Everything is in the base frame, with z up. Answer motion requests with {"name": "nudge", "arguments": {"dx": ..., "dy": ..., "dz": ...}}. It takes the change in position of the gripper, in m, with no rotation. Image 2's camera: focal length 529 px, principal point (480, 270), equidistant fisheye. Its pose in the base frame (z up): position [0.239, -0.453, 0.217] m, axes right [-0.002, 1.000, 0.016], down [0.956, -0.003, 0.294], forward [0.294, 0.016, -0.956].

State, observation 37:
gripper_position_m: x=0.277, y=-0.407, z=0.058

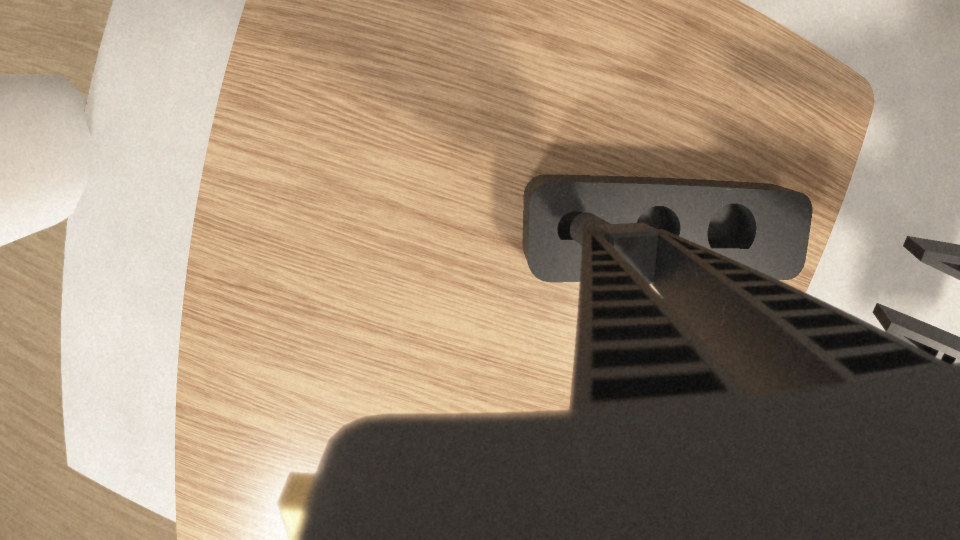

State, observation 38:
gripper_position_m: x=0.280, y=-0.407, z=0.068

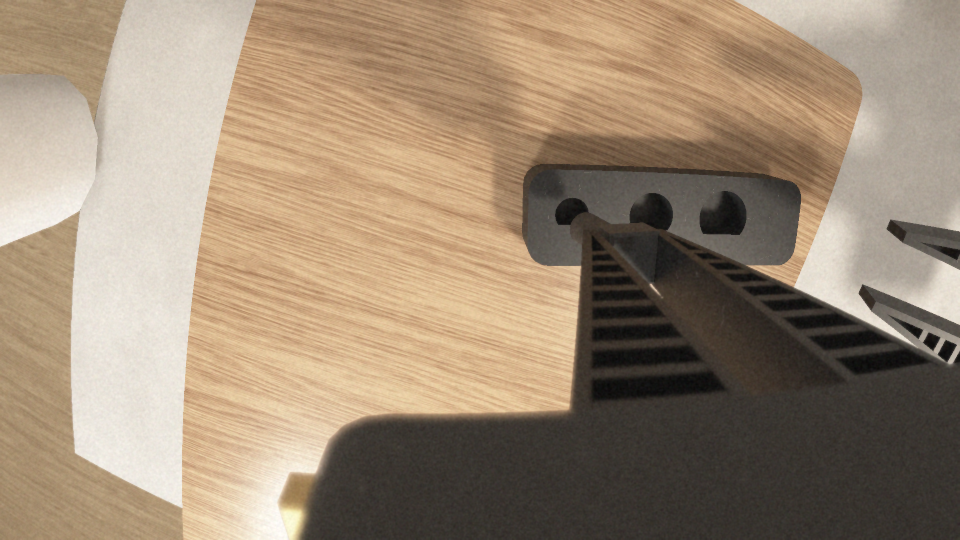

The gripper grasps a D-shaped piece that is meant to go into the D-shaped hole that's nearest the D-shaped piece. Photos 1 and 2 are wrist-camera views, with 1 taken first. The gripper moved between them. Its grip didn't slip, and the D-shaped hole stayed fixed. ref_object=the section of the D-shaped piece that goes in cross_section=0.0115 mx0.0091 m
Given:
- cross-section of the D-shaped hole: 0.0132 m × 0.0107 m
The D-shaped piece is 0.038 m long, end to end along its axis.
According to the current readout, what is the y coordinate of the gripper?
-0.407
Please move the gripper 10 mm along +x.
{"name": "nudge", "arguments": {"dx": 0.010, "dy": 0.000, "dz": 0.000}}
